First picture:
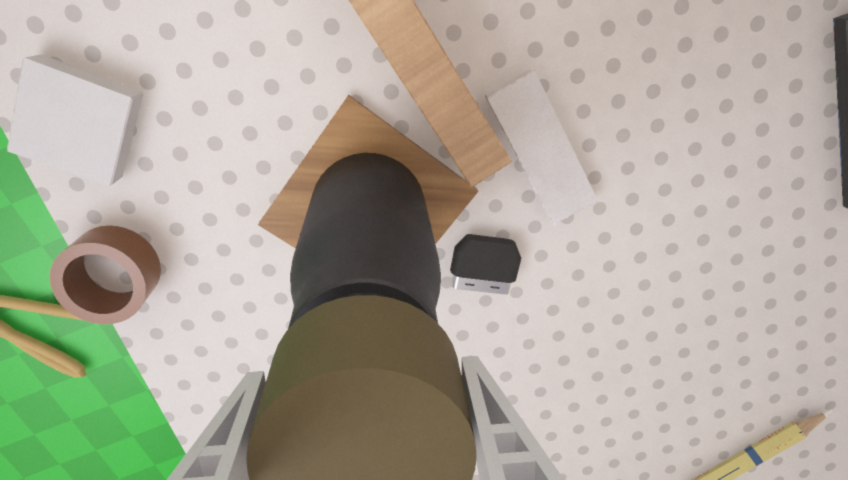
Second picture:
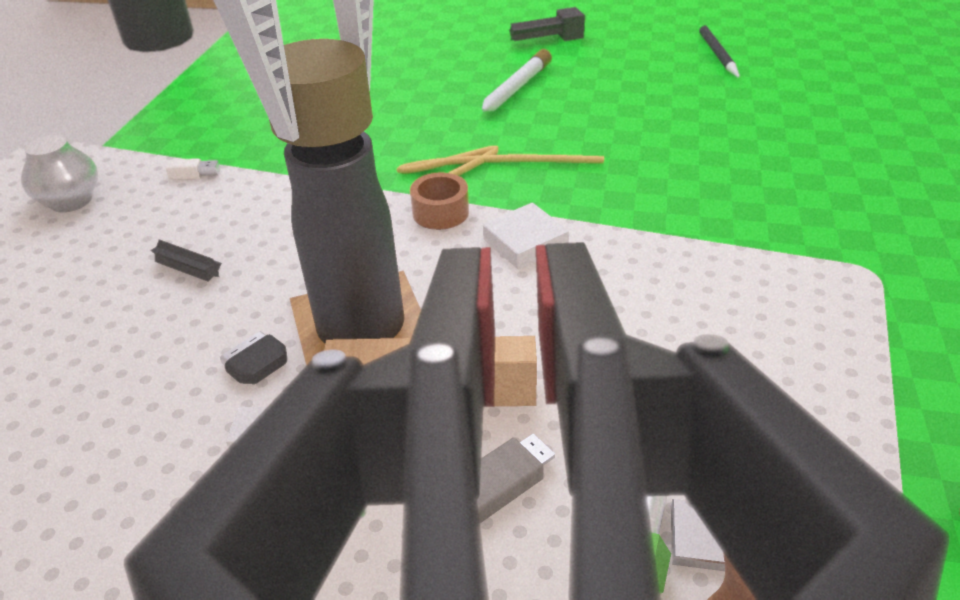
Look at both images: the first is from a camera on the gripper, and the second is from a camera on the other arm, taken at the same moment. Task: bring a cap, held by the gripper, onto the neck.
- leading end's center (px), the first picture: [366, 377]
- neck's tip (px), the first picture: [364, 349]
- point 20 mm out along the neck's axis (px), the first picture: [362, 400]
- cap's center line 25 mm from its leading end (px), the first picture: [363, 456]
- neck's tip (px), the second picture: [327, 145]
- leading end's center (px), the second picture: [322, 121]
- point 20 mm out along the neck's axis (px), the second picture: [319, 102]
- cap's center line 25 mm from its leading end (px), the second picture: [312, 64]
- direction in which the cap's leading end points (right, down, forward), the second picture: [0.03, 0.75, 0.66]
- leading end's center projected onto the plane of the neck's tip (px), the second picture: [326, 146]
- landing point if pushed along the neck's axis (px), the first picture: [366, 348]
